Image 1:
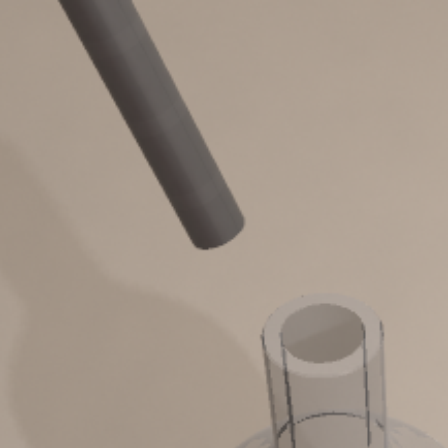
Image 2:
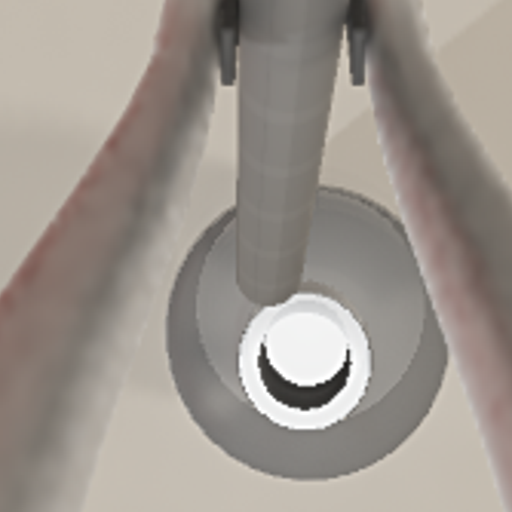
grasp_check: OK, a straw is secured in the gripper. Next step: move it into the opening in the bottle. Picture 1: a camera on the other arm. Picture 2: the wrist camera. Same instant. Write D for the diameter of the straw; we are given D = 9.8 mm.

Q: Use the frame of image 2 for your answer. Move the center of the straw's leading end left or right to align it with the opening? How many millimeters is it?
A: 5.0 mm right

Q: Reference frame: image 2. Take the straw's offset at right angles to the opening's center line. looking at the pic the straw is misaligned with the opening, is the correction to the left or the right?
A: to the right

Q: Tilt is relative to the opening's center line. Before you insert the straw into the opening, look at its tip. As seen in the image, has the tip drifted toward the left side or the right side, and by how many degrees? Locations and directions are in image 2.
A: The left side, 4 degrees

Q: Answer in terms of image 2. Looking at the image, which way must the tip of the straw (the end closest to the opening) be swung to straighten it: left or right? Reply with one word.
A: right

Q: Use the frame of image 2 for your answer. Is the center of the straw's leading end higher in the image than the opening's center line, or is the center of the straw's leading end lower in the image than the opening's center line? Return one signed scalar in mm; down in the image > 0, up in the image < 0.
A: -15.6

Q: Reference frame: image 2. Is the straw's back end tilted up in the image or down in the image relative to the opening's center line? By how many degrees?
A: 20° up

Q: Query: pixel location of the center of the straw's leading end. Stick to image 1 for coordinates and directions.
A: x=218, y=230

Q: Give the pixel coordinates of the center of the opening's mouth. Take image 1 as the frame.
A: x=322, y=332

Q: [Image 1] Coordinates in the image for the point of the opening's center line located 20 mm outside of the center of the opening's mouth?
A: x=315, y=250

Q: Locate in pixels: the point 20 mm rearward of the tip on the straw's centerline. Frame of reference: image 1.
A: x=166, y=133

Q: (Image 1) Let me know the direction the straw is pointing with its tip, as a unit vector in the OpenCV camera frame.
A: [0.34, 0.68, 0.66]

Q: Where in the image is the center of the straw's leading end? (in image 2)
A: x=268, y=273

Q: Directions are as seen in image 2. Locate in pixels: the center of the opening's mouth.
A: x=304, y=361

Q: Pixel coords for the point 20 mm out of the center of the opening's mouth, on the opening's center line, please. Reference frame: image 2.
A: x=303, y=376

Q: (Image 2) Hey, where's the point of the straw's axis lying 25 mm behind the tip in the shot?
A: x=274, y=216

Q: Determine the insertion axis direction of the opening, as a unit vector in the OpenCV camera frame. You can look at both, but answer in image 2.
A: [0.02, 0.18, 0.98]

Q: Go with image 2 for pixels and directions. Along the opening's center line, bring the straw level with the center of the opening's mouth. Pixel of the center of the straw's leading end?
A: x=275, y=265

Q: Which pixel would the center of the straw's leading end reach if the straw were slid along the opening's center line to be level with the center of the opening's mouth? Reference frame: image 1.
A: x=234, y=346

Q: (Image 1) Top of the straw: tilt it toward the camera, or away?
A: Toward

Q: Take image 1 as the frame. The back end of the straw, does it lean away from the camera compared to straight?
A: Yes
